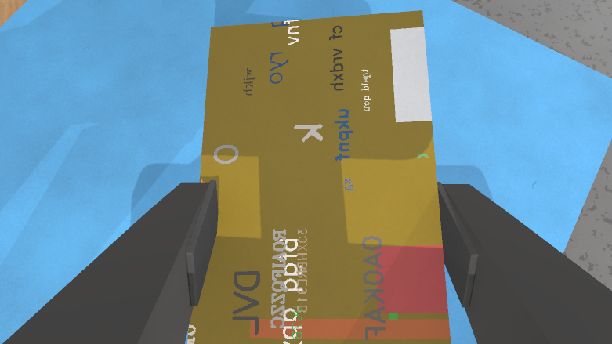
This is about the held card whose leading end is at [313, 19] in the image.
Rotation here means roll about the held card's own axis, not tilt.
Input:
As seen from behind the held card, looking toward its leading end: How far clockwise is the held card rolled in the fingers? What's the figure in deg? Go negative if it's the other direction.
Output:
-9
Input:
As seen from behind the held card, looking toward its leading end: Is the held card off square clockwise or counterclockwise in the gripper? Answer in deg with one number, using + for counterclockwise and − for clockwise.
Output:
9
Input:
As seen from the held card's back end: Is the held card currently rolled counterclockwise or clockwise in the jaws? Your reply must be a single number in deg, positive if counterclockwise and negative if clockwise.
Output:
9
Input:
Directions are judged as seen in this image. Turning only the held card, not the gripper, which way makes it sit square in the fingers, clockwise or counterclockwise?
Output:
clockwise
